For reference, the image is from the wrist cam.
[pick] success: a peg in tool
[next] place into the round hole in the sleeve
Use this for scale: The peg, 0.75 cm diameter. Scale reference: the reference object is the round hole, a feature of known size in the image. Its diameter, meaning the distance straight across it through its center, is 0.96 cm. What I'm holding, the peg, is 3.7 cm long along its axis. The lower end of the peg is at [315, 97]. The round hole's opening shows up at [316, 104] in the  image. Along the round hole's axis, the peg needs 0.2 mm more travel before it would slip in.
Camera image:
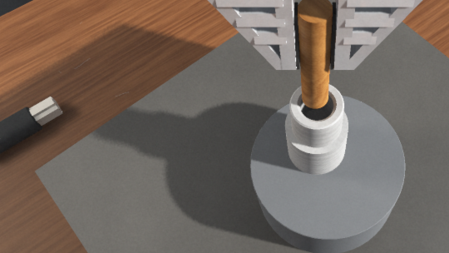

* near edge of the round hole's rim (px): [316, 119]
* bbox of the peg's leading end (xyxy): [302, 85, 328, 108]
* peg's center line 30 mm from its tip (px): [315, 30]
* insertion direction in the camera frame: [0.00, 0.48, 0.88]
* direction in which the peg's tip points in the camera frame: [0.00, 0.48, 0.88]
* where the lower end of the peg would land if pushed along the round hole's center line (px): [315, 97]

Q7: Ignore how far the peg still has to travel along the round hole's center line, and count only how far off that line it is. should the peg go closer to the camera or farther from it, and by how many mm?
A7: closer to the camera, 2 mm

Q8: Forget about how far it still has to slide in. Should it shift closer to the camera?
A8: Yes
